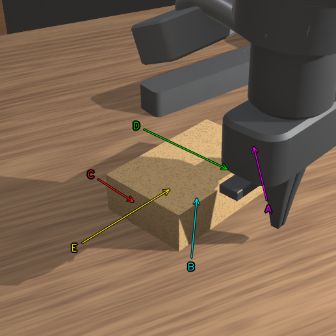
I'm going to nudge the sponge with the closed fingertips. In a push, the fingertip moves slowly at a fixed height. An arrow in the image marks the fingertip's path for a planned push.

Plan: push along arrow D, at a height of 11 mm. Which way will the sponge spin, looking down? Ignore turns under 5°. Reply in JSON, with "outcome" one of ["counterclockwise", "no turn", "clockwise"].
{"outcome": "clockwise"}
